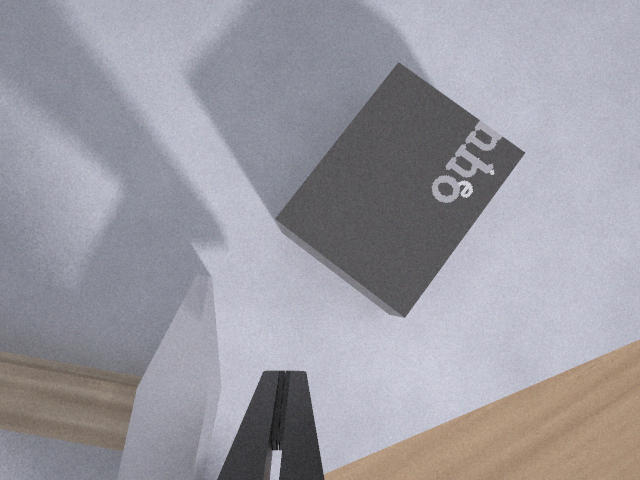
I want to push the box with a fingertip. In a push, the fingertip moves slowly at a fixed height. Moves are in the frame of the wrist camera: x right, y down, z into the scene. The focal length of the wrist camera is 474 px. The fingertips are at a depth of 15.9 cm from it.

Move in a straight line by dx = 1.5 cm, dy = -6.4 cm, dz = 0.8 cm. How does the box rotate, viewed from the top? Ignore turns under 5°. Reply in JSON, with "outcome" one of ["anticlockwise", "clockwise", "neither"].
{"outcome": "clockwise"}

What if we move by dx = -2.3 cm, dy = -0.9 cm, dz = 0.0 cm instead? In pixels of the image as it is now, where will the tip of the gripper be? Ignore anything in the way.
[217, 347]

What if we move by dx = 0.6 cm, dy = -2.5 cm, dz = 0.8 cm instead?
[302, 296]

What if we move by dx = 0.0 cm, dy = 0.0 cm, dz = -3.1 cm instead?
[275, 407]
